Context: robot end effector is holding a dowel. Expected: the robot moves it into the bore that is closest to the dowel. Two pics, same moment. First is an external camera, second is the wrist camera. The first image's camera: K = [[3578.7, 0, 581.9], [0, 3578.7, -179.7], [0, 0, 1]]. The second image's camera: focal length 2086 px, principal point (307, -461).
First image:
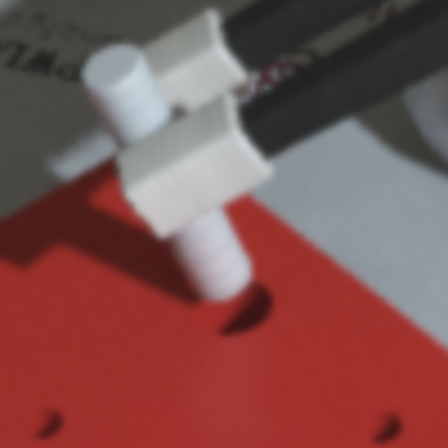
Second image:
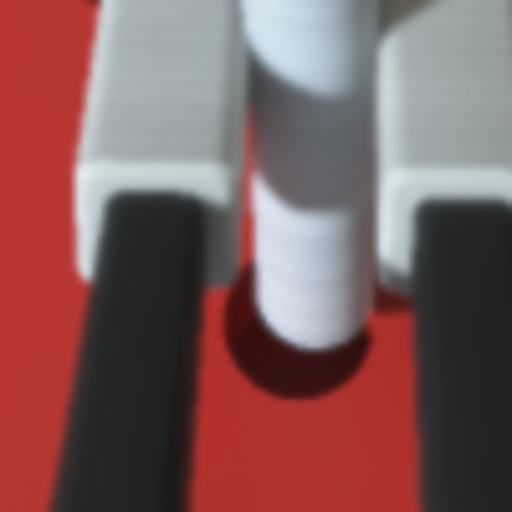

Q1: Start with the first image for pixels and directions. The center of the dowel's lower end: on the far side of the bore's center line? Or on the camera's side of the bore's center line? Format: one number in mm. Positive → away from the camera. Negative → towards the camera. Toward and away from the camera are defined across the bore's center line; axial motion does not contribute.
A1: 1.2
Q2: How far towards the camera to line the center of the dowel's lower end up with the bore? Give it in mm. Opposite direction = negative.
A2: 1.2
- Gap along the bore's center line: 3.5 mm
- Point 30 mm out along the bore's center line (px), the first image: (210, 122)
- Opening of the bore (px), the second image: (298, 319)
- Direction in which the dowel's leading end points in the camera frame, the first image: [0.28, 0.74, 0.61]
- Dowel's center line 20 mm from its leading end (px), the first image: (165, 169)
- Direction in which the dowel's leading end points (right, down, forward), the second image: [0.01, 0.77, 0.64]
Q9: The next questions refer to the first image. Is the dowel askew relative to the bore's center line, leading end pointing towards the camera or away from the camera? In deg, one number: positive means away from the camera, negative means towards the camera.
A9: 1
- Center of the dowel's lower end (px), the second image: (316, 296)
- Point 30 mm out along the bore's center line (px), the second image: (292, 174)
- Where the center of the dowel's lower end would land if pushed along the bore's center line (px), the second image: (317, 310)
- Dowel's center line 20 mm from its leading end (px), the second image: (313, 115)
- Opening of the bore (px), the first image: (232, 306)
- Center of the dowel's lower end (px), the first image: (223, 279)
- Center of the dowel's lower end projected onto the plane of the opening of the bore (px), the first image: (225, 300)
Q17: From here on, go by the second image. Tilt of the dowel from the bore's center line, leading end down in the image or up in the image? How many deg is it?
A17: 15 degrees down
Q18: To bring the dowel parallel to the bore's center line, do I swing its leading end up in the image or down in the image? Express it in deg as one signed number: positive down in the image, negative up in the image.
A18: -15
